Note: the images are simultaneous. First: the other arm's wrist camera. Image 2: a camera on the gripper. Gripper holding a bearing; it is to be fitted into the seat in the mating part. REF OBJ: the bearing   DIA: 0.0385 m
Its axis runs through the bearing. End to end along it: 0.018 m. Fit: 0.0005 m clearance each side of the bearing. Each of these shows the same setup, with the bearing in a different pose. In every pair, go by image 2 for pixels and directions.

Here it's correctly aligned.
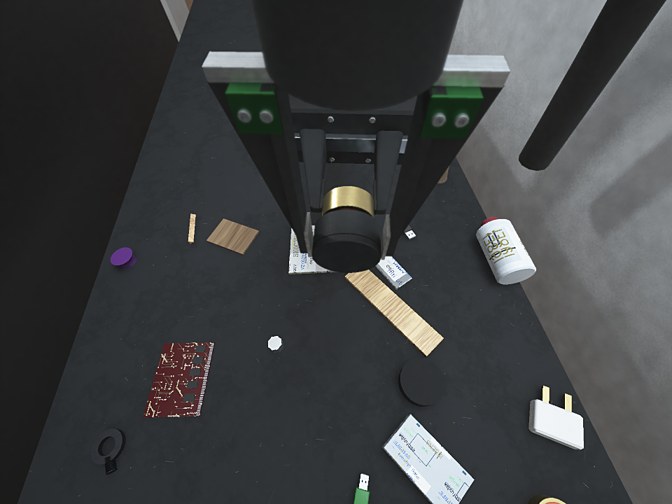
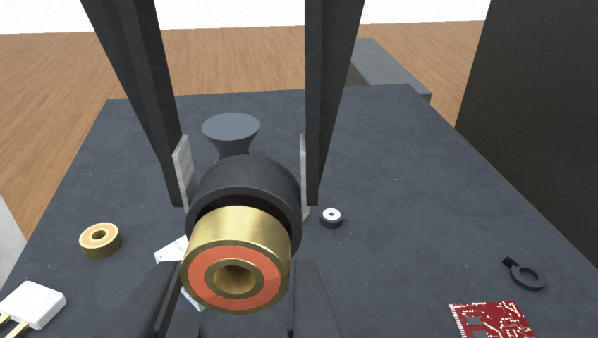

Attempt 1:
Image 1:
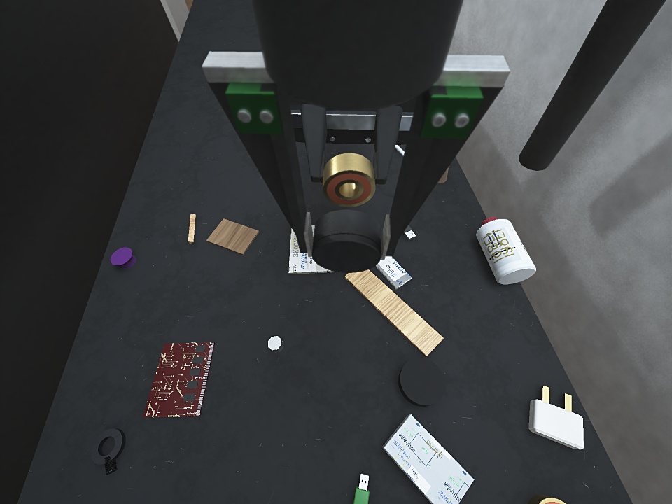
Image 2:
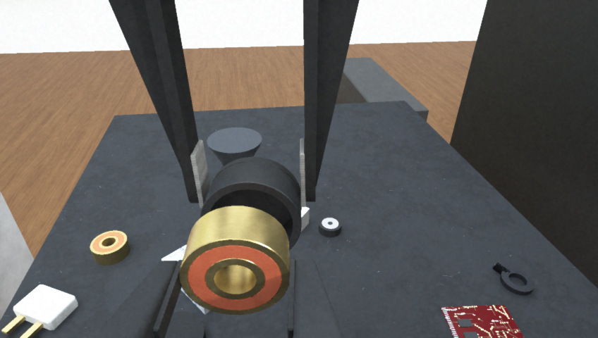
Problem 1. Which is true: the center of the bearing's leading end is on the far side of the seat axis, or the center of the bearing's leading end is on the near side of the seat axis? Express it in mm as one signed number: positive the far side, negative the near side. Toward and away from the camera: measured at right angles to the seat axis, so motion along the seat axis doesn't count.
-10.8

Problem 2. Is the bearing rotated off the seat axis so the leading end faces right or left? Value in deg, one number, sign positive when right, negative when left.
-4

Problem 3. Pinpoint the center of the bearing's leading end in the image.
(239, 245)

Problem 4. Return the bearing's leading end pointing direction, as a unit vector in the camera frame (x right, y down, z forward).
[-0.05, -0.53, 0.85]

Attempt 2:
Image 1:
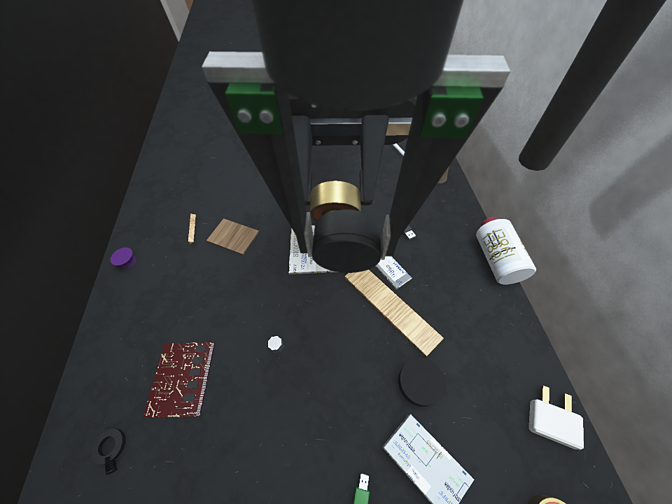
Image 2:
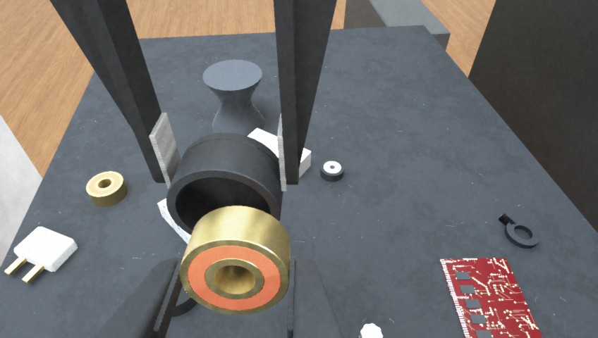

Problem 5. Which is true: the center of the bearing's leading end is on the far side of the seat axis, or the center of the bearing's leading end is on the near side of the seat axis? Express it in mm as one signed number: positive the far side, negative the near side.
+0.1

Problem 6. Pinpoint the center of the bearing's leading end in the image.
(241, 245)

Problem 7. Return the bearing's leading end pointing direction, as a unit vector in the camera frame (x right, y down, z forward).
[0.01, -0.53, 0.85]

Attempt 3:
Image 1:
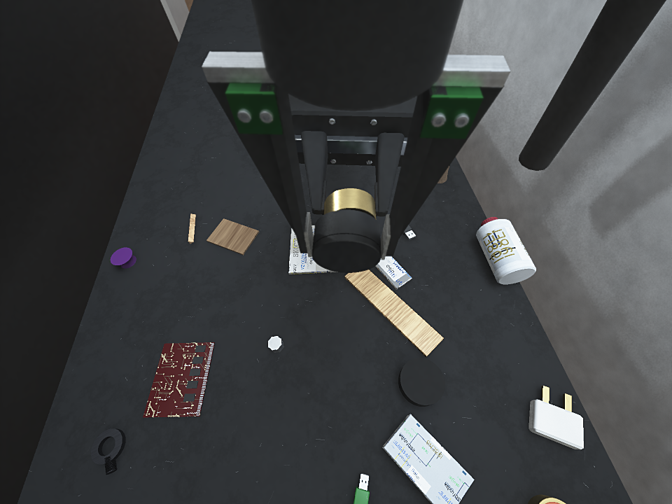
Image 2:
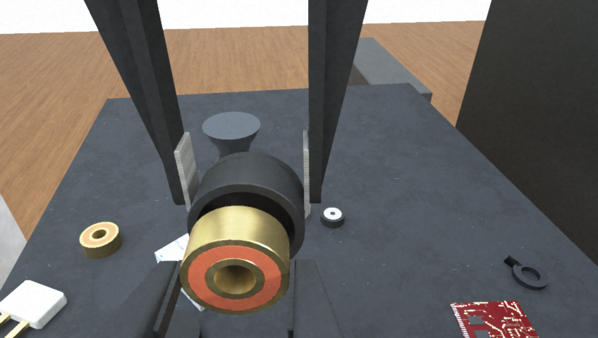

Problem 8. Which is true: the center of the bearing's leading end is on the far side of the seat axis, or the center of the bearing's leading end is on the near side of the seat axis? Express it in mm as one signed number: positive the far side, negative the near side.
+2.0

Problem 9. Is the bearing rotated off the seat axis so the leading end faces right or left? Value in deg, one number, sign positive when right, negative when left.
-2

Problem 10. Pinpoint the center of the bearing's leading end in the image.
(239, 245)

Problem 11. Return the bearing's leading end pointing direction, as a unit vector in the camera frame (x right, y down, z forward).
[-0.04, -0.53, 0.85]

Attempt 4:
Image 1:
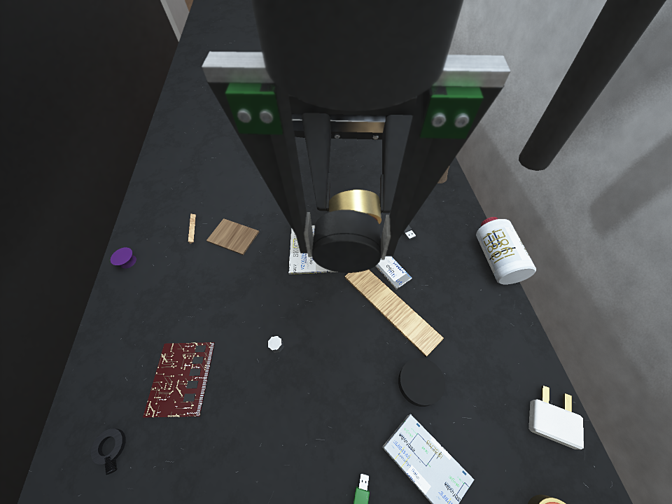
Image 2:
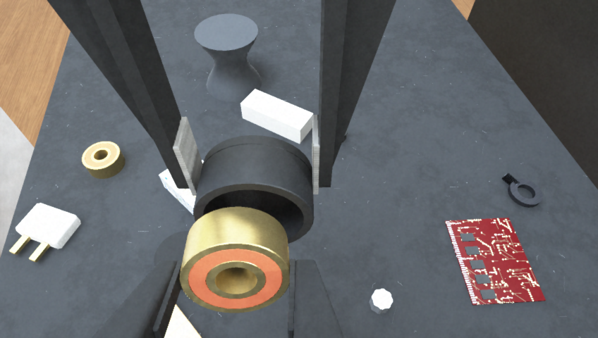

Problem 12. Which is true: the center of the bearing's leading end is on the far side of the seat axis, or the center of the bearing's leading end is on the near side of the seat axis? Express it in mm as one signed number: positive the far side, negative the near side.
+4.9

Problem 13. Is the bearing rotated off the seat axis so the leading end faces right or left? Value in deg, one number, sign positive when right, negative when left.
-3

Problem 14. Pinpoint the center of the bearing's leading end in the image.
(238, 244)

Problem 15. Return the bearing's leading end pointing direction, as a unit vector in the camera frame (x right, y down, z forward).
[-0.09, -0.59, 0.81]
